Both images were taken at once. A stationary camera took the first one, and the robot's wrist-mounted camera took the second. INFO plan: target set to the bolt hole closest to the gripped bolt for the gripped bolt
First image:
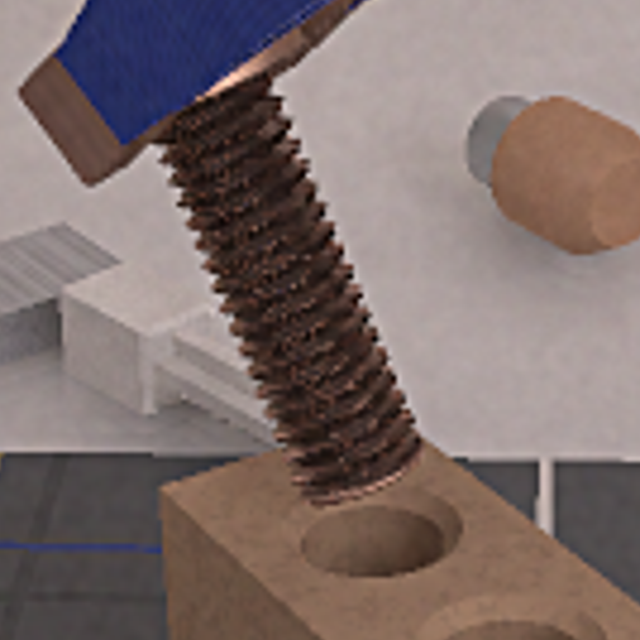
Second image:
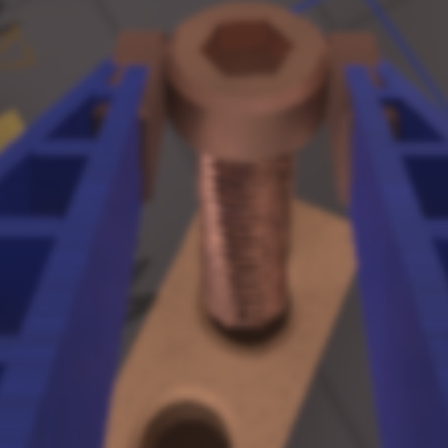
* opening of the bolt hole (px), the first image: [372, 528]
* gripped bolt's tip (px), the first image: [364, 477]
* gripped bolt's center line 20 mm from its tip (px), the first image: [296, 313]
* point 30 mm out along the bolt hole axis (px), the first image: [362, 288]
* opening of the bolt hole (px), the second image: [250, 300]
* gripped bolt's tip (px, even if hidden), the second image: [244, 291]
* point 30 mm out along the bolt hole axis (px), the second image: [253, 262]
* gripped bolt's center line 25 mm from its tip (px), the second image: [245, 201]
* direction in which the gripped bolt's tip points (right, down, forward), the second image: [-0.03, 0.78, 0.63]
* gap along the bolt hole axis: 7.1 mm
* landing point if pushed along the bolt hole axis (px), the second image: [244, 300]
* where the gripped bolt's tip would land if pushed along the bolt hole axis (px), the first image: [366, 532]
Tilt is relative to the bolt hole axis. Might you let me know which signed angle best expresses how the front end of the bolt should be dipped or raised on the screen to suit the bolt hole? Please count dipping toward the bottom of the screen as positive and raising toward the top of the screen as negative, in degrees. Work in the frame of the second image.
-24°
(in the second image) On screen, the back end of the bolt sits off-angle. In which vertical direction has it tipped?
Up
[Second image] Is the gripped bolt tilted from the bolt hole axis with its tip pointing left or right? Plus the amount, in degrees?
right, 1°
